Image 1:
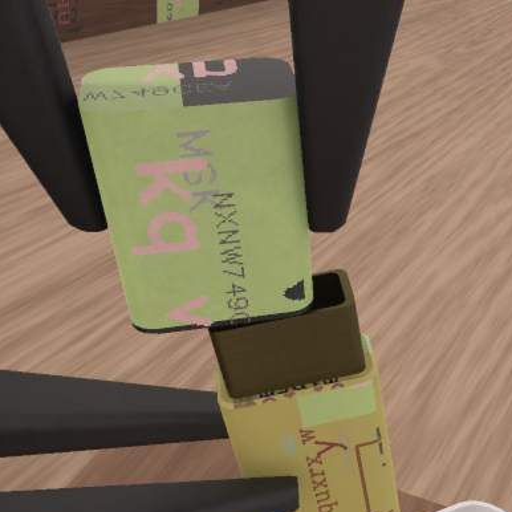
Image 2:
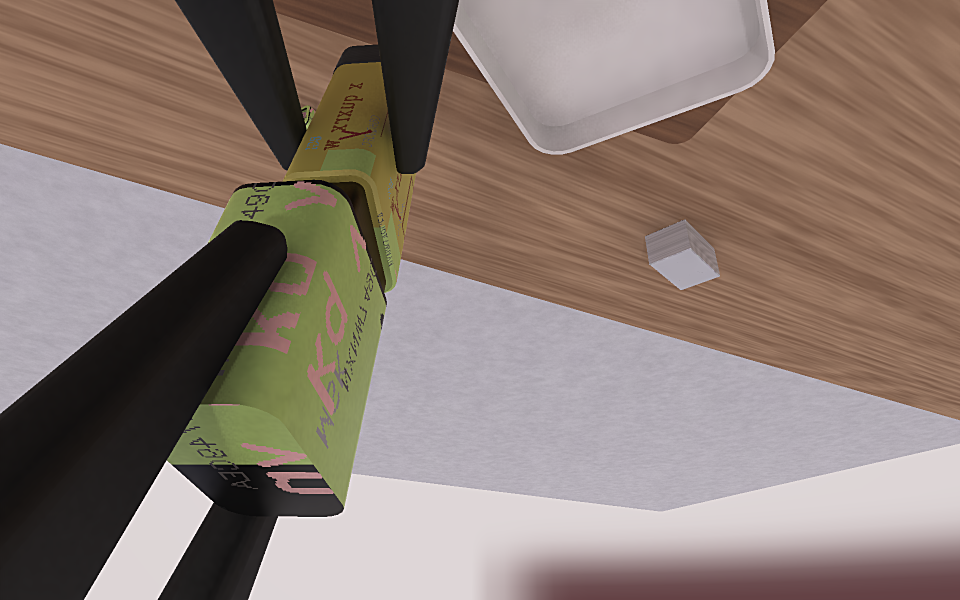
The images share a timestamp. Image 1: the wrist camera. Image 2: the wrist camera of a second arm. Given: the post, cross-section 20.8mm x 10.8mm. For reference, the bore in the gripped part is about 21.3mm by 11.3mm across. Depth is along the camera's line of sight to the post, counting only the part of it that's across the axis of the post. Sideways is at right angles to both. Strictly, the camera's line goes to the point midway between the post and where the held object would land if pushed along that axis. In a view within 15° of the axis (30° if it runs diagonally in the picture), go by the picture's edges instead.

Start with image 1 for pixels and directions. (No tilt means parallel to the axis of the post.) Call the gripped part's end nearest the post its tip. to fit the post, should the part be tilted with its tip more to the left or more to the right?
right
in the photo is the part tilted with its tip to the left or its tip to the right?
left
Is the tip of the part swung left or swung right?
It's swung left.
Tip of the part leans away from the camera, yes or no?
Yes
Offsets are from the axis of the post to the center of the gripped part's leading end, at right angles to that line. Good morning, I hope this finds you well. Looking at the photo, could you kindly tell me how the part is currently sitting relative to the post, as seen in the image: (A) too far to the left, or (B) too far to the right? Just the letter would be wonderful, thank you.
A
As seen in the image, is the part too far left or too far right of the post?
Too far left
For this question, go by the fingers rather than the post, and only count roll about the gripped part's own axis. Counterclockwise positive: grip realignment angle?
-13°
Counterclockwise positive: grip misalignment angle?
+13°
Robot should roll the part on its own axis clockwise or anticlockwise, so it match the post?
clockwise
